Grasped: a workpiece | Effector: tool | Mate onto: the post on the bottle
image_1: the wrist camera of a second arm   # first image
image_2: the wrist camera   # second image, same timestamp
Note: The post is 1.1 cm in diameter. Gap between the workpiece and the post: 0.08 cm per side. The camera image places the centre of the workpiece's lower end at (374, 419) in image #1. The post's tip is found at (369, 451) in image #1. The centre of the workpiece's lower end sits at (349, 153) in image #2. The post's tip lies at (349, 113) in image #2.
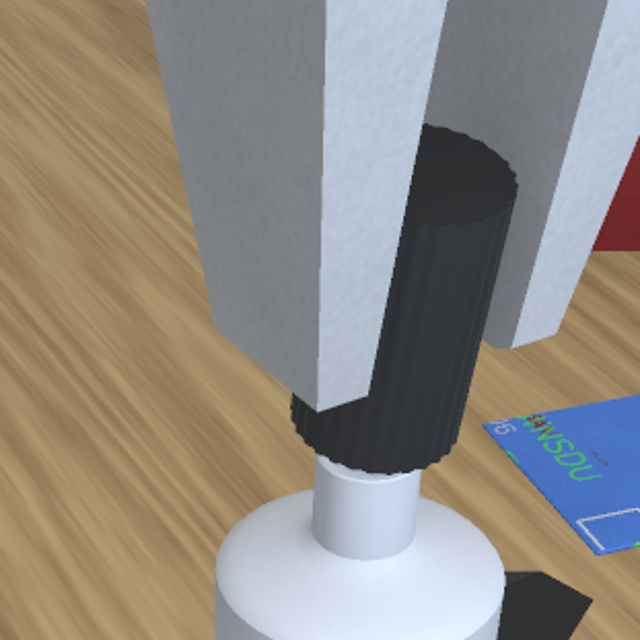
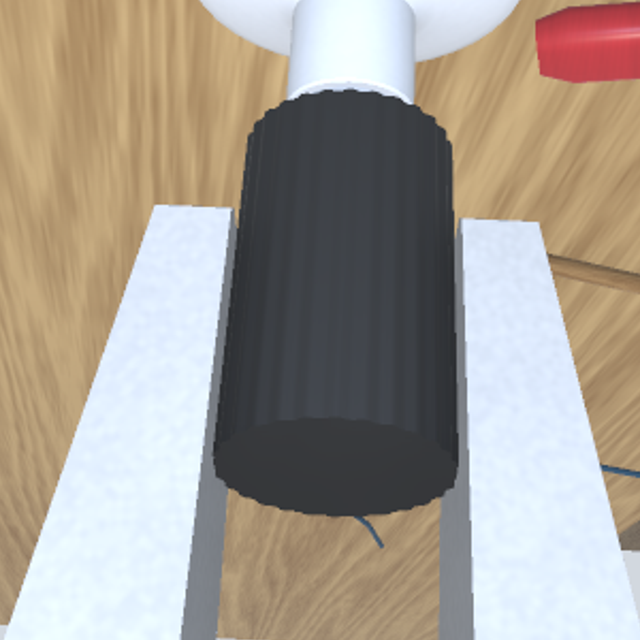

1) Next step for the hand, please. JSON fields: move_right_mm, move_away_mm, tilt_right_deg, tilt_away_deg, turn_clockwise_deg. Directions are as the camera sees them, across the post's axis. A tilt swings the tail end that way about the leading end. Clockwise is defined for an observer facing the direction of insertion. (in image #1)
{"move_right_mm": -0.3, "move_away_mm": 0.5, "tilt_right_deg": -5, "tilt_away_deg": 6, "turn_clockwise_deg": 0}
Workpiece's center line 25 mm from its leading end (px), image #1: (418, 191)
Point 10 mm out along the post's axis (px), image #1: (376, 363)
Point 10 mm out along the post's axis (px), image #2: (344, 221)
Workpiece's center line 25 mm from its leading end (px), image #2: (336, 444)
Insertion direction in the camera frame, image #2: [0.04, -0.84, 0.55]
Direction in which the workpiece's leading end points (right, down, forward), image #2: [0.04, -0.75, 0.66]
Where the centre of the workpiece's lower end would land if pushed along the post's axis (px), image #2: (351, 110)
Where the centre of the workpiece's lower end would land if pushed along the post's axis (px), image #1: (371, 454)
